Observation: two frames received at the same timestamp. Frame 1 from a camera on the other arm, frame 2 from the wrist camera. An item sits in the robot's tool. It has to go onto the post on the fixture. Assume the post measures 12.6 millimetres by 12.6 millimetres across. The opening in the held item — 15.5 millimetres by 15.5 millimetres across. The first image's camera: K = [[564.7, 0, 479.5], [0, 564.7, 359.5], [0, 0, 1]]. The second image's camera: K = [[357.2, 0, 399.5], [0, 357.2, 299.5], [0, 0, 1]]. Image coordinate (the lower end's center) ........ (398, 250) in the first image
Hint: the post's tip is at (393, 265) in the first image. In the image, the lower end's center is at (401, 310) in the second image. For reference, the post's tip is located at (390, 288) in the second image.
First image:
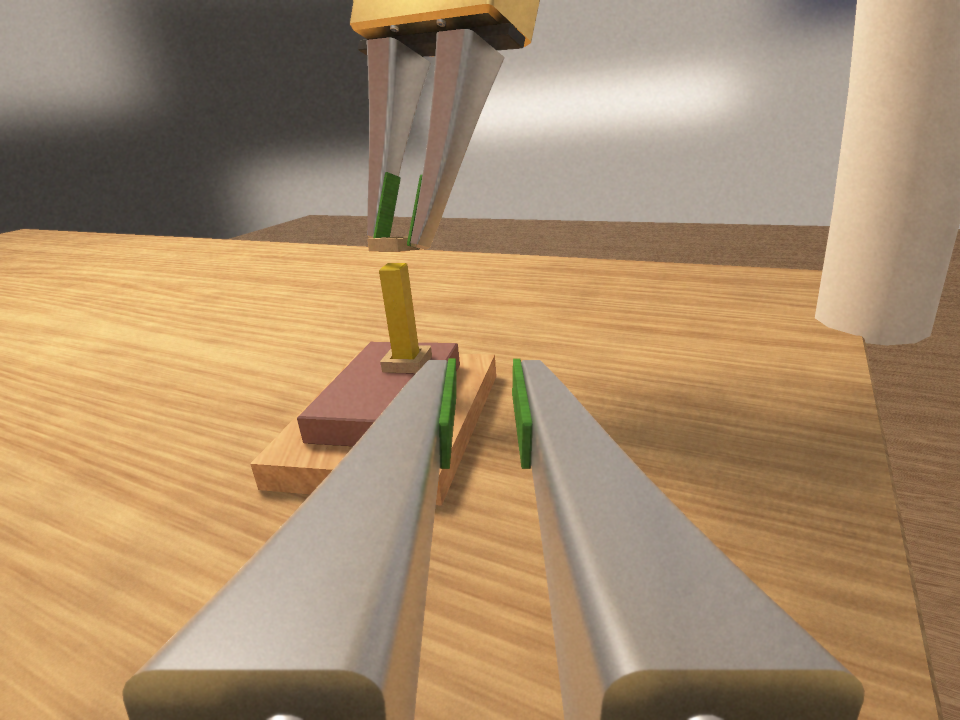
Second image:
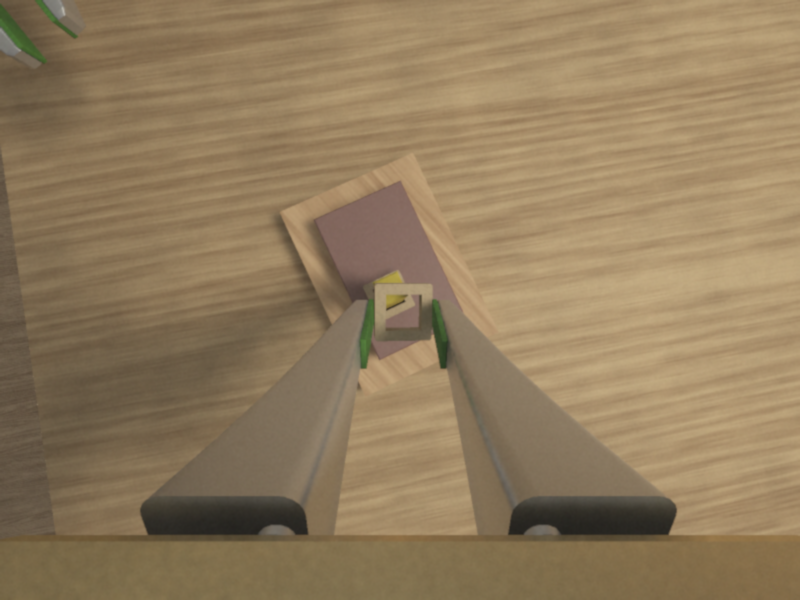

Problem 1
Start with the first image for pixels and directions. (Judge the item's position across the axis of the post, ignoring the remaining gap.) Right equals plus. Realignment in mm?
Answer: -4.2 mm
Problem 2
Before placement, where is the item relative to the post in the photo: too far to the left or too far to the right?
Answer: It's too far to the right.
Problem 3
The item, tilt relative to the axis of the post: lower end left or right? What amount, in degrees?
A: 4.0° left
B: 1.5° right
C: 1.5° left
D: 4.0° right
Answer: A
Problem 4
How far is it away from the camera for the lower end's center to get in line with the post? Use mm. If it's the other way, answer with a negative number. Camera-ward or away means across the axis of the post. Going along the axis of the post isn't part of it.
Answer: -10.4
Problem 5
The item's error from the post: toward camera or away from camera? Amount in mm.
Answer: Away from camera, 10.4 mm.
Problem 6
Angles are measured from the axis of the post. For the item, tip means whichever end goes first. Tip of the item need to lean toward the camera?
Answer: No
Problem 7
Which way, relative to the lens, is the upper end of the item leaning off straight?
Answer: Away from the lens
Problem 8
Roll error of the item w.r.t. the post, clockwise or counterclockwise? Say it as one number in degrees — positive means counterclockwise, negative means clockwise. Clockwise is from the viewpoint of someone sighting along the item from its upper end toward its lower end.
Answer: -25.1
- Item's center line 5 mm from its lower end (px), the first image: (397, 241)
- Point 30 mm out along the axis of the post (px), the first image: (385, 211)
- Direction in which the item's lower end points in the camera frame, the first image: [0.04, 0.97, 0.25]
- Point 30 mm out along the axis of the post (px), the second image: (391, 282)
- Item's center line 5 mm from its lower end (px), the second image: (403, 311)
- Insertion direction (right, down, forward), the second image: [-0.04, 0.05, 1.00]
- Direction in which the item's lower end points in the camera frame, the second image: [-0.12, -0.12, 0.99]
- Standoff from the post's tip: 6.0 mm
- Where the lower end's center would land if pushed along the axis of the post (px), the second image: (401, 310)
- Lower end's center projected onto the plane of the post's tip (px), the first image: (399, 260)
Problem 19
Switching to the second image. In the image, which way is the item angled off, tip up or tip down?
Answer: Tip up
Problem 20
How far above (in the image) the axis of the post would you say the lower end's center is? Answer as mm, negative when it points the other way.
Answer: -10.1
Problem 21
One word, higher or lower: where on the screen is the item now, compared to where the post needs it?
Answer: lower
